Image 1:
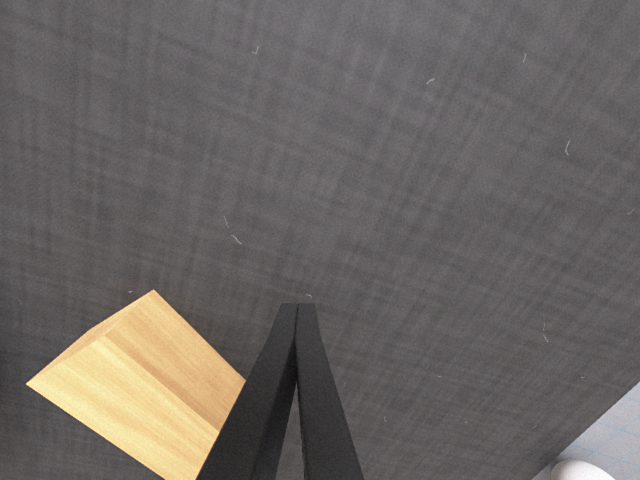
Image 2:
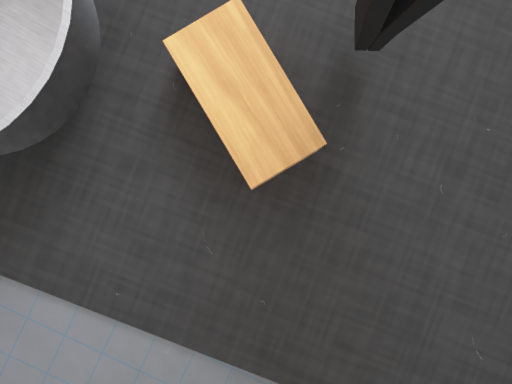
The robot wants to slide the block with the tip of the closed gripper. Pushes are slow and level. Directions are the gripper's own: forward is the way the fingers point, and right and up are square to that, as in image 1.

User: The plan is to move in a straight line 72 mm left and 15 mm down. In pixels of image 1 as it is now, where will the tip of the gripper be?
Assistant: (120, 358)

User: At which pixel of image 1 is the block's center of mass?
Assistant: (167, 391)

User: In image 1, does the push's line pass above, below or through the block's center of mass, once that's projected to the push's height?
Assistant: Above it

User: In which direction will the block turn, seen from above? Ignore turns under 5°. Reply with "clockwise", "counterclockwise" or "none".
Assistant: counterclockwise

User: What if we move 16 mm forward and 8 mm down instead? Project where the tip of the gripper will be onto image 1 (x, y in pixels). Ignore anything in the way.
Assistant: (301, 318)

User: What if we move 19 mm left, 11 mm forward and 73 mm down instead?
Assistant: (268, 424)
